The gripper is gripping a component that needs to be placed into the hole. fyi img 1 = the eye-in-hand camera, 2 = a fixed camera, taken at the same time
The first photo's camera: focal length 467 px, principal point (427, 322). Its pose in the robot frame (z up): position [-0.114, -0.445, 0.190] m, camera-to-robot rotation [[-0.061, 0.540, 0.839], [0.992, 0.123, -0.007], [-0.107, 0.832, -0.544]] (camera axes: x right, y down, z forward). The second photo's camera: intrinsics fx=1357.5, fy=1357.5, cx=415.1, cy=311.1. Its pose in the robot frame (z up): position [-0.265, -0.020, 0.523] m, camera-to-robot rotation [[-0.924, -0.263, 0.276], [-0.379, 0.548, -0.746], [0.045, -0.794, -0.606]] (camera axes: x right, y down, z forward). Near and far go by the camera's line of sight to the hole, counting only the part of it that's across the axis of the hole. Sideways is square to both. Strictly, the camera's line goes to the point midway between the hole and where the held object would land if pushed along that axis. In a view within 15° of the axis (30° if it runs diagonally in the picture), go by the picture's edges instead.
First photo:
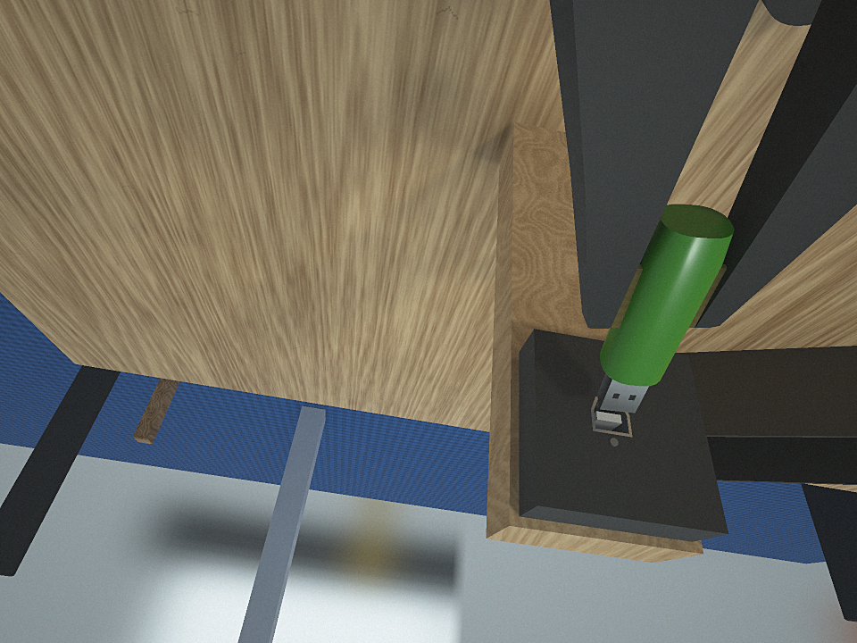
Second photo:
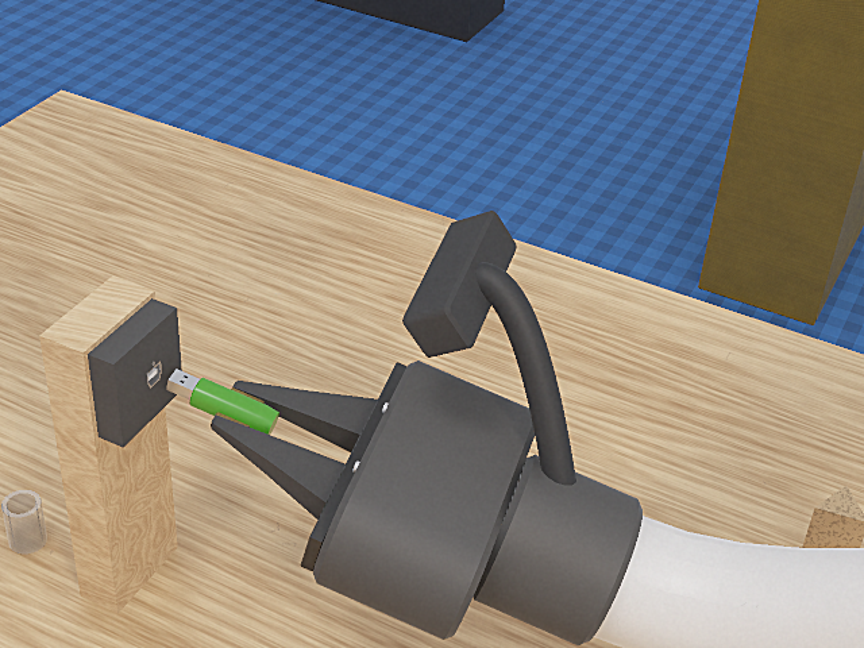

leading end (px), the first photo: (614, 399)
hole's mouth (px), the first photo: (610, 416)
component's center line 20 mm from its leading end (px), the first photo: (641, 340)
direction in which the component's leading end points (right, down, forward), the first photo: [0.00, 0.73, 0.69]
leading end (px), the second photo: (170, 380)
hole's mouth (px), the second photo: (154, 375)
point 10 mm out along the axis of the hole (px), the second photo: (173, 383)
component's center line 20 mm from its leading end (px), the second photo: (212, 398)
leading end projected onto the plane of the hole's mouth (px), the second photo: (157, 374)
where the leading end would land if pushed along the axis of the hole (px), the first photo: (601, 409)
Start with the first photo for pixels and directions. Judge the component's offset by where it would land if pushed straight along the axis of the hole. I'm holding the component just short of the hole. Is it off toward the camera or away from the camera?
It's off toward the camera.
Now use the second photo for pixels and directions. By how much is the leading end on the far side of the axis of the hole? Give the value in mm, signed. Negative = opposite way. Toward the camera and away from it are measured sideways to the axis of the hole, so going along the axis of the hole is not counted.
2
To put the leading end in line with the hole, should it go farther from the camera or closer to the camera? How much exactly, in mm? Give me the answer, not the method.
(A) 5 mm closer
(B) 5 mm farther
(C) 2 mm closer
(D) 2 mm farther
C
